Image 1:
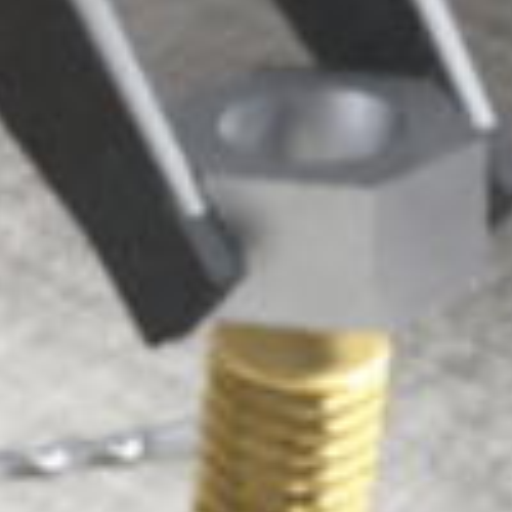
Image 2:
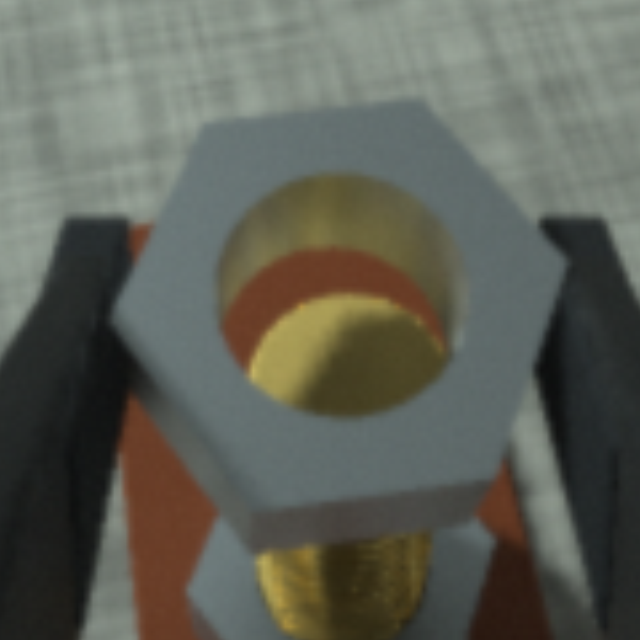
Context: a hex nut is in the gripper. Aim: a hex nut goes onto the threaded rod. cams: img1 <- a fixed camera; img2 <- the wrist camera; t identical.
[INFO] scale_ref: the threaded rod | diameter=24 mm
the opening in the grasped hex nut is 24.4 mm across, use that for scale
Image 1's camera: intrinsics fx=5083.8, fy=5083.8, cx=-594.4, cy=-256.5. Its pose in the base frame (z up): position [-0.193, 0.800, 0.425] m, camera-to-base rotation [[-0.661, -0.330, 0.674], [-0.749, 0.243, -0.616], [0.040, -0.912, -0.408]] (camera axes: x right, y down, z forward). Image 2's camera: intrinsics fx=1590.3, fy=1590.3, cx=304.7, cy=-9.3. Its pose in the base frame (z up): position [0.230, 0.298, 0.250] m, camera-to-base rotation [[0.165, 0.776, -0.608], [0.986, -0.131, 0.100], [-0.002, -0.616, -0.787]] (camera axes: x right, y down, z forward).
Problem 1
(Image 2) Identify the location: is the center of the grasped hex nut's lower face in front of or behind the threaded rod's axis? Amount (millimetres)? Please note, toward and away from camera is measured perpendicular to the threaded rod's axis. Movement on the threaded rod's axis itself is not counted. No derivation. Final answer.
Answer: 1 mm in front
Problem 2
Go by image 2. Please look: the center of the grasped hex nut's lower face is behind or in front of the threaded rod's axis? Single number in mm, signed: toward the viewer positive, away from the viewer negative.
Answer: 1
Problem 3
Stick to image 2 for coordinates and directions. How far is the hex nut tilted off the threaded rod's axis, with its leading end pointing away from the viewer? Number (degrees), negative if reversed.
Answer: 8.0
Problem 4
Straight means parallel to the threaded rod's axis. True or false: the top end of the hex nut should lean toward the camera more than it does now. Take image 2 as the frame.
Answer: False
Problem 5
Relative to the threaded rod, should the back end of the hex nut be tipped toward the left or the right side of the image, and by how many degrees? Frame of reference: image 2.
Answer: Toward the left side, 2.4 degrees
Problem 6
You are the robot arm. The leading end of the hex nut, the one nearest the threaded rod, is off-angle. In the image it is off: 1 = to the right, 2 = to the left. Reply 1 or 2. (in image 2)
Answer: 2
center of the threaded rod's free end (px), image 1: x=298, y=336
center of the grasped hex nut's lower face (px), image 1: x=315, y=267
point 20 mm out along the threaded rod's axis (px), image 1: x=315, y=204
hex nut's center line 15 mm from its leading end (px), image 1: x=314, y=162
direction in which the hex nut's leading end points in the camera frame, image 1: [0.07, 0.95, 0.31]
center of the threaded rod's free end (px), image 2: x=351, y=385
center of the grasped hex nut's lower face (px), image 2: x=331, y=354
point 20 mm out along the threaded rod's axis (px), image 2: x=355, y=302
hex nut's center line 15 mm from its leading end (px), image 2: x=339, y=308
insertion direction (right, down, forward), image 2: [0.00, 0.62, 0.79]
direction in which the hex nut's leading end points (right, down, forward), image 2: [-0.03, 0.50, 0.87]
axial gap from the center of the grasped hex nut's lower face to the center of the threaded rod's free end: 10 mm
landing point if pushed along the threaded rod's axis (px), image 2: x=330, y=392
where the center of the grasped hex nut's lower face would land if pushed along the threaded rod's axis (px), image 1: x=307, y=330
